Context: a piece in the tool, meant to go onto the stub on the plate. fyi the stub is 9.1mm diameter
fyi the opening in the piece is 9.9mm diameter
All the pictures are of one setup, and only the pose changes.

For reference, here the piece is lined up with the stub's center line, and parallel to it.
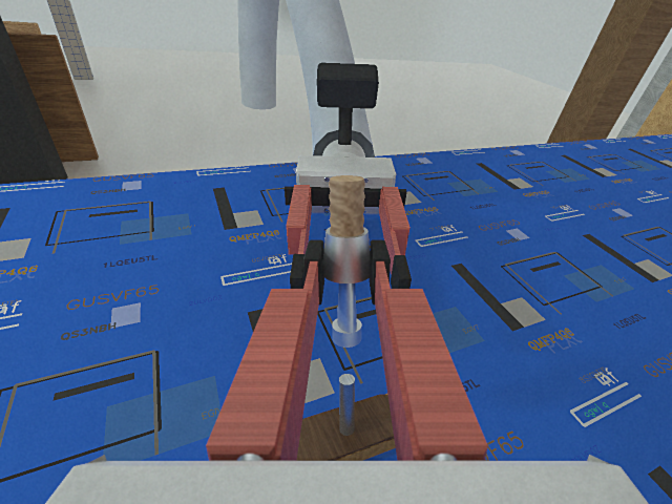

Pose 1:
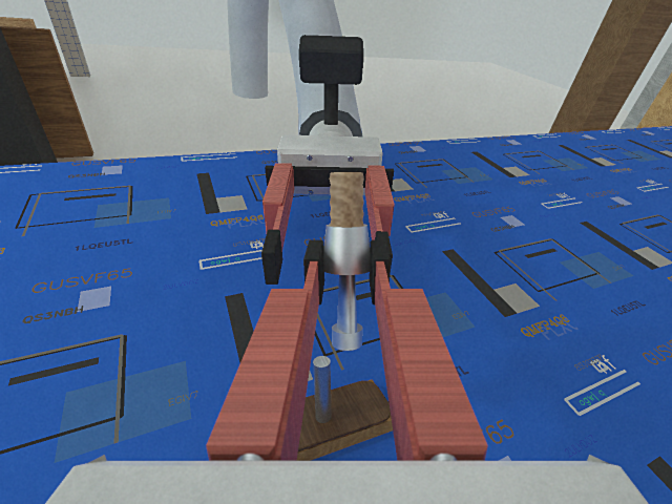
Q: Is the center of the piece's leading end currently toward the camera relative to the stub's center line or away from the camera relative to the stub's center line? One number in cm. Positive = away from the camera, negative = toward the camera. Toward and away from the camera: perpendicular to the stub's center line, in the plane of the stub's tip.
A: -0.07

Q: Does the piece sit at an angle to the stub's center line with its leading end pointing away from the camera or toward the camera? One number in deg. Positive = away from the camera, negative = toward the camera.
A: -12

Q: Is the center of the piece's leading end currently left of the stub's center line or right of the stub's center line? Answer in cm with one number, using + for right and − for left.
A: 1.36
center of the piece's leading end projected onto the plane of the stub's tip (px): (347, 361)

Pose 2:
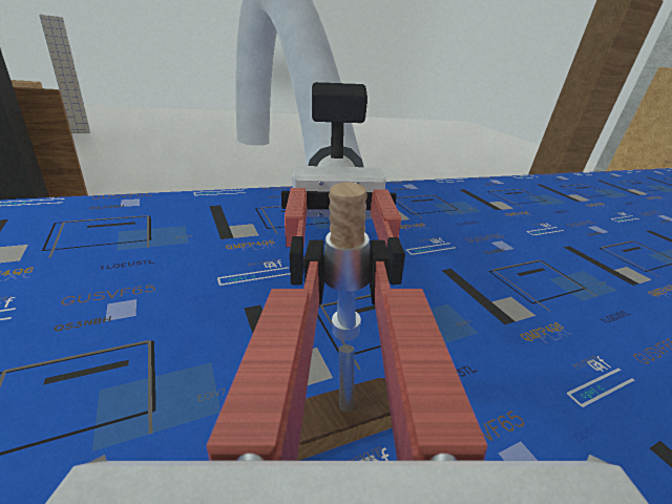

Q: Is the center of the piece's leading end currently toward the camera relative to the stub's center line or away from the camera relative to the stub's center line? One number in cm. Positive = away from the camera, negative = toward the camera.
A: -0.13

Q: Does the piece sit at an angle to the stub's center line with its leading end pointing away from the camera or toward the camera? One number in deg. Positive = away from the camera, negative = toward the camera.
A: 20
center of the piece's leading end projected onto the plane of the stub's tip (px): (346, 349)

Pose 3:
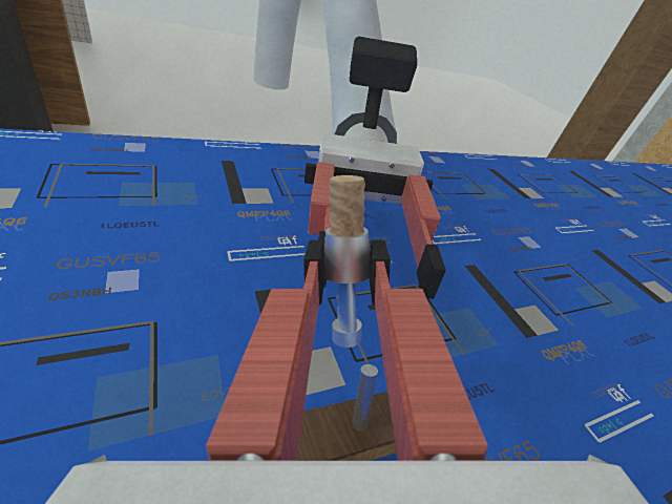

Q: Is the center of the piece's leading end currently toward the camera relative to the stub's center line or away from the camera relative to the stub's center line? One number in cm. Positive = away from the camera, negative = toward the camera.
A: 0.90

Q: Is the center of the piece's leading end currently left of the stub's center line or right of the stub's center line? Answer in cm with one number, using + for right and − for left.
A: -1.44
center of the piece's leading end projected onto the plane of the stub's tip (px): (344, 354)

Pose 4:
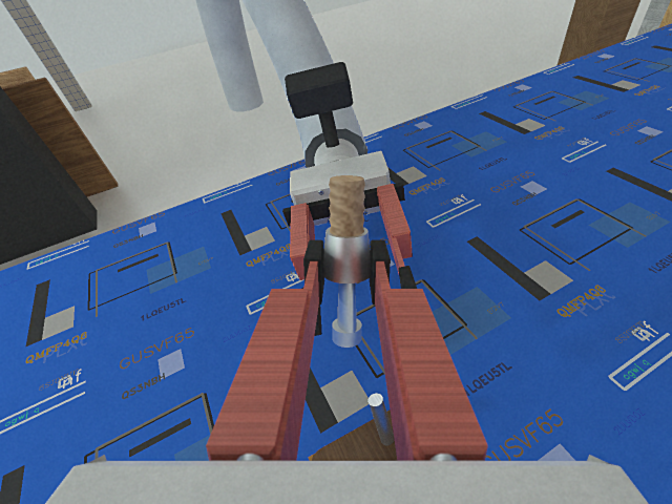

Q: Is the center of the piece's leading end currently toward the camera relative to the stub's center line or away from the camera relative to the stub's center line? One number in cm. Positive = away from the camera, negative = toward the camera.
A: 0.25

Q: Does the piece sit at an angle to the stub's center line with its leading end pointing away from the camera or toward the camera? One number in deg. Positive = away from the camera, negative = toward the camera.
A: -4

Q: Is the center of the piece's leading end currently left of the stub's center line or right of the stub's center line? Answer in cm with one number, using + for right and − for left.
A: -0.51
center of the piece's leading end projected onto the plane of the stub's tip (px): (366, 399)

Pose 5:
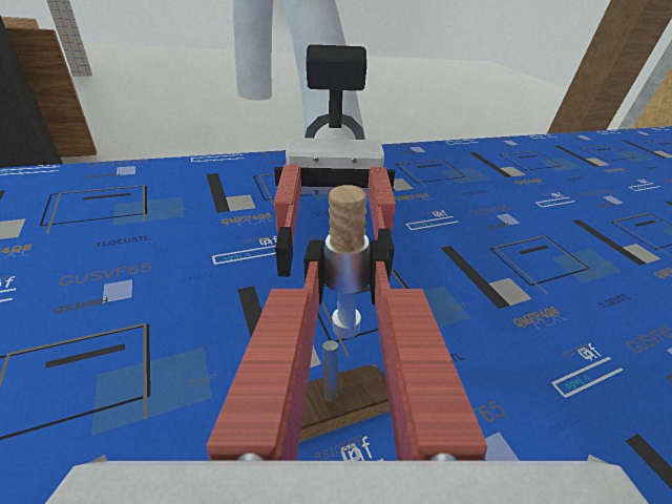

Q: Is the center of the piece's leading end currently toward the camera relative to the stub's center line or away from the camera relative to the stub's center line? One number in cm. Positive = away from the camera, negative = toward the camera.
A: -0.03

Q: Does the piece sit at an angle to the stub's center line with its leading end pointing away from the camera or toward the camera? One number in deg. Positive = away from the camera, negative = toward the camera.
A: 16

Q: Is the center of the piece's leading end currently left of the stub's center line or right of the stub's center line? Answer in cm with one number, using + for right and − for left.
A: 0.95
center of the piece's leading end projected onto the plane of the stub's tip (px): (346, 345)

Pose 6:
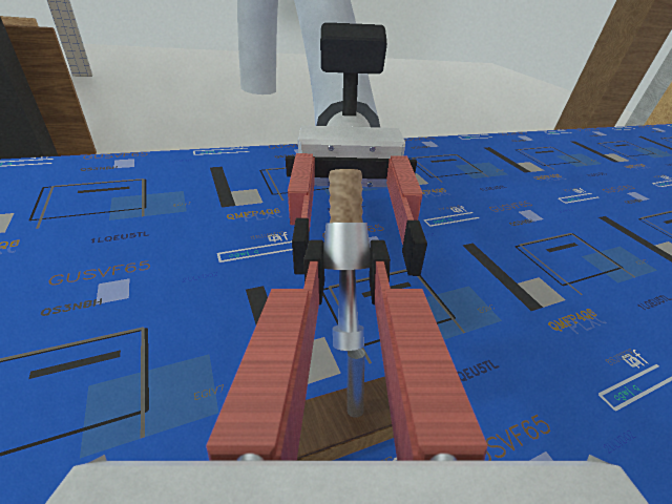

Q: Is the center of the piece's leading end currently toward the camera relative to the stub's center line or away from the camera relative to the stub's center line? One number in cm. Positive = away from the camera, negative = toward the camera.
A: -0.07

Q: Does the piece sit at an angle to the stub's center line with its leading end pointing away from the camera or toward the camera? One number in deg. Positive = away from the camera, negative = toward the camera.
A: -18

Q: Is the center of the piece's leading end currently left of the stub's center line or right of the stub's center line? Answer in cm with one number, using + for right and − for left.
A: -0.39
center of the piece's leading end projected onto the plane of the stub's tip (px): (348, 353)
